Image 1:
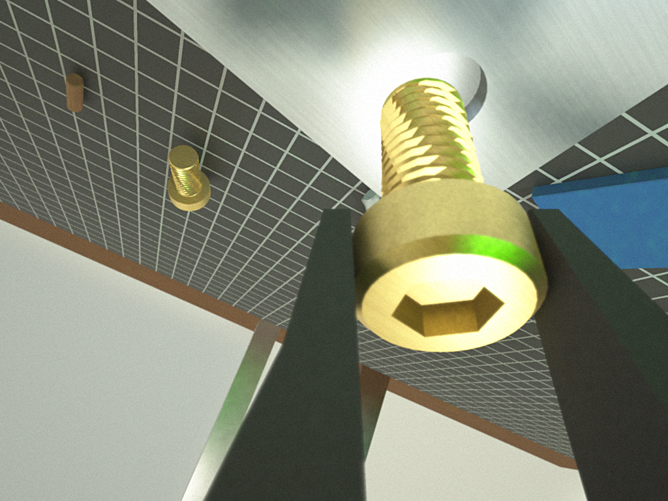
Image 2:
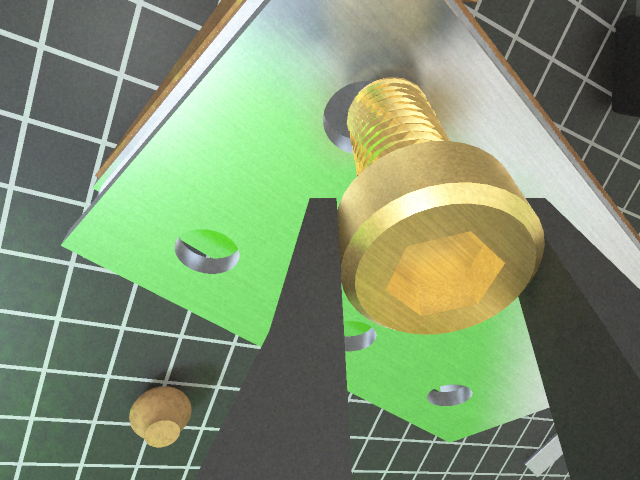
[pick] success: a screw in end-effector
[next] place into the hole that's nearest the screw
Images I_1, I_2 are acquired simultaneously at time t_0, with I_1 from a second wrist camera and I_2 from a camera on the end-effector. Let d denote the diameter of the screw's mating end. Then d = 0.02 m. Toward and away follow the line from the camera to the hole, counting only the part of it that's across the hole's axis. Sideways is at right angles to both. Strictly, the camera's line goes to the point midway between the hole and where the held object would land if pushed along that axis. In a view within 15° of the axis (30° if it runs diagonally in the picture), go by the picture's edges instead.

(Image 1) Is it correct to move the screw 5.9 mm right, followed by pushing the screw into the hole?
No. Tilt the screw's back end 4° right and 3° to the near side, pivoting on its tip. Then make that move, and push it straight in.
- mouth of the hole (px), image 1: (443, 96)
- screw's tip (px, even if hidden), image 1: (421, 113)
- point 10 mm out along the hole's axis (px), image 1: (450, 117)
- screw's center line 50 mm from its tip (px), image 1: (443, 284)
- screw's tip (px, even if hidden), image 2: (387, 116)
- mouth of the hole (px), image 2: (363, 119)
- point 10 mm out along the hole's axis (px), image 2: (366, 142)
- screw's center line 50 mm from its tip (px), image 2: (436, 254)
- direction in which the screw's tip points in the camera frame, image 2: [-0.05, -0.64, 0.77]
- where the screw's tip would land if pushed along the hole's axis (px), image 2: (386, 109)
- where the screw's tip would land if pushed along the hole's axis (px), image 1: (419, 107)
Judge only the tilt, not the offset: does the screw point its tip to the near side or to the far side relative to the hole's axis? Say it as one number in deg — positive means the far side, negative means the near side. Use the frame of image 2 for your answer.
+4
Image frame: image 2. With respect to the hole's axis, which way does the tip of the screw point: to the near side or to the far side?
far side
